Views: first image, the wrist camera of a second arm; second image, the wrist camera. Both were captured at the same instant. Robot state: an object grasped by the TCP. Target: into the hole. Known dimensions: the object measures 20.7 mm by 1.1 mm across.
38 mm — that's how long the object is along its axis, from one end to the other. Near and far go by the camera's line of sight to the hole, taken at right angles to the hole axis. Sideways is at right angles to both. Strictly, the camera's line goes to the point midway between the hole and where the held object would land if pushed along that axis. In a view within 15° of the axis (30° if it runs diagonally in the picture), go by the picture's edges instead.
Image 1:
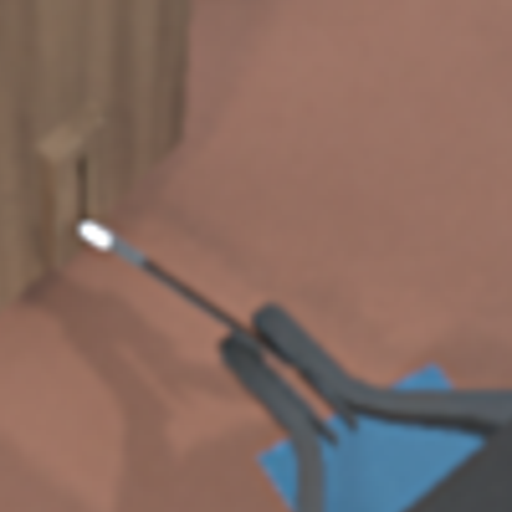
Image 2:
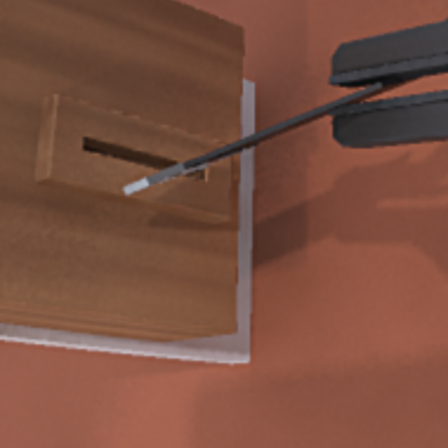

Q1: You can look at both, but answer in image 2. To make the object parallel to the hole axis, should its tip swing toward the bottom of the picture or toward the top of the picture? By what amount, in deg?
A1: 1° up
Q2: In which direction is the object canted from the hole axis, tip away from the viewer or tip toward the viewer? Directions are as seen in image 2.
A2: Toward
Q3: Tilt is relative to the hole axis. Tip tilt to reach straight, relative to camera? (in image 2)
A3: 18° away from the camera.
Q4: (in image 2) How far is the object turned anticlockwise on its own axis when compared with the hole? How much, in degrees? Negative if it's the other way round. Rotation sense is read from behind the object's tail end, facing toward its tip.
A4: 28
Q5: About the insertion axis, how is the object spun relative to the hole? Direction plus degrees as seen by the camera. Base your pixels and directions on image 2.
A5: CCW 28°
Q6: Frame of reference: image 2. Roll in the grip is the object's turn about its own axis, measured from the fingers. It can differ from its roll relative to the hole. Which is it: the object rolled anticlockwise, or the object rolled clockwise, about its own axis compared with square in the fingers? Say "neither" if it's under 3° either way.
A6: Anticlockwise
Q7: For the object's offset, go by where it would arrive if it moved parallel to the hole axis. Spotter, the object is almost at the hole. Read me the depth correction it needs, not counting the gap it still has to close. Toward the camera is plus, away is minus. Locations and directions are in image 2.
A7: -1.7 mm
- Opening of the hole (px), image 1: (84, 194)
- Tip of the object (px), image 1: (90, 227)
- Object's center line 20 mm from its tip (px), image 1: (194, 297)
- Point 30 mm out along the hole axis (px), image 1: (227, 302)
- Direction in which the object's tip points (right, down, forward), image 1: [-0.82, -0.56, 0.06]
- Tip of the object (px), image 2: (166, 176)
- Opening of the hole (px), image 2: (148, 159)
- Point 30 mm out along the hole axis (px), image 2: (287, 100)
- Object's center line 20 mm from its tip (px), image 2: (284, 127)
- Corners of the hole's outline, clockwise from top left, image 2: (84, 135), (206, 168), (206, 180), (83, 149)
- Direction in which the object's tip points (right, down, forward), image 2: [-0.83, 0.28, 0.48]
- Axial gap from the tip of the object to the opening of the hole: 4.8 mm
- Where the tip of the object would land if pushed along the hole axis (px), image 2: (147, 184)
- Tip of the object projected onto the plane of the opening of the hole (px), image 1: (68, 210)
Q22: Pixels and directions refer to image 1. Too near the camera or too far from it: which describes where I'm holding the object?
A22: Too near the camera.
